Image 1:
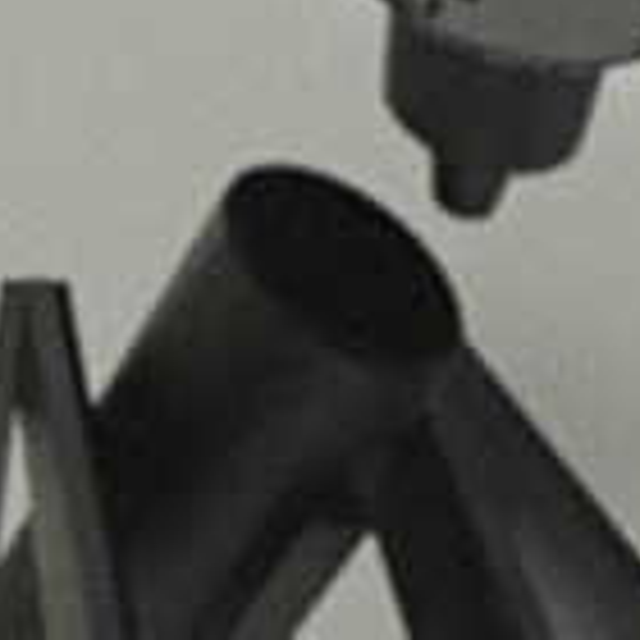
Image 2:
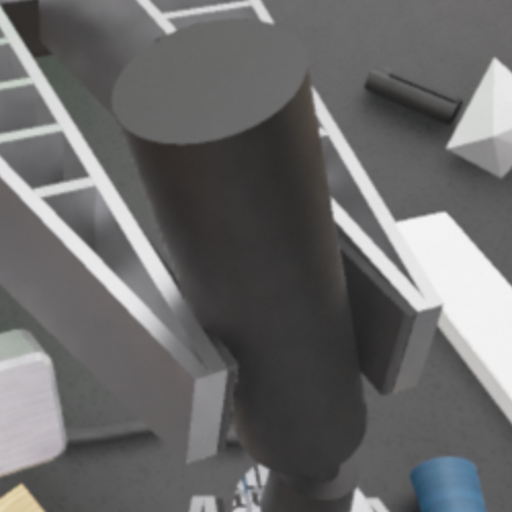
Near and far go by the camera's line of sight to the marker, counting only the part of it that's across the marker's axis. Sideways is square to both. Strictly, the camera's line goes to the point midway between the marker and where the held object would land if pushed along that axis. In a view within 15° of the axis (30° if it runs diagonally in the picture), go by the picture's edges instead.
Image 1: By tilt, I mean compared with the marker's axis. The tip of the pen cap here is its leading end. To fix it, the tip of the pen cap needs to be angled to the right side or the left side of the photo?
It needs to be angled to the left side.
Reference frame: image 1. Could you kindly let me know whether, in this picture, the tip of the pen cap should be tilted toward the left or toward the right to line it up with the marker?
The tip should be tilted toward the left.
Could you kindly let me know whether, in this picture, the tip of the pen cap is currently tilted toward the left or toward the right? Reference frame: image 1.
The tip is tilted toward the right.
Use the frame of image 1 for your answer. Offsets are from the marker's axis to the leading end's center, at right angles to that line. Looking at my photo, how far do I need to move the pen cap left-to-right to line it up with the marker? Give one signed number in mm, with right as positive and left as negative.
+5.8 mm
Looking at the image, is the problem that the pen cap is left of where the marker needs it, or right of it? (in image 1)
It's left of it.
